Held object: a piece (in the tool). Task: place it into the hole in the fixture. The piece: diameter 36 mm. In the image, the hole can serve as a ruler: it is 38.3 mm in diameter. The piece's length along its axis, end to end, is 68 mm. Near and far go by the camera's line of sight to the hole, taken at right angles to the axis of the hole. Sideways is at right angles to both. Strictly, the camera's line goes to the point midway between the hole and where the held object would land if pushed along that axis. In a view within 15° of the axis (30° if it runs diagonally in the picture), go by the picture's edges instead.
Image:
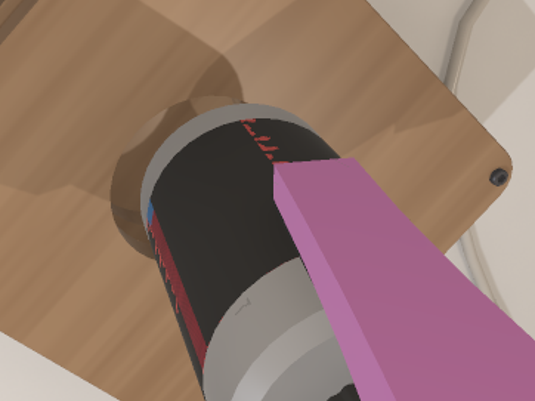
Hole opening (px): (199, 182)
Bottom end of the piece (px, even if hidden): (234, 188)
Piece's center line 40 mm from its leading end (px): (325, 339)
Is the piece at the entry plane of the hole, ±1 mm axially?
No
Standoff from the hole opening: 13.1 mm
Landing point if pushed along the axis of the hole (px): (203, 156)
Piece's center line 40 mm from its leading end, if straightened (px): (370, 332)
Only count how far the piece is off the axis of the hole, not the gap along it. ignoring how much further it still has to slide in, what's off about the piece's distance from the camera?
it's too close
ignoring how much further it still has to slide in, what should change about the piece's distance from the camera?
make it farther
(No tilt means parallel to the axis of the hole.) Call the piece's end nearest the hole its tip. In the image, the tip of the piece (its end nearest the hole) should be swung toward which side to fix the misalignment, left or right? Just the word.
left
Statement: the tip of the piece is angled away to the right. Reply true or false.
true
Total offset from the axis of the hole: 5.9 mm
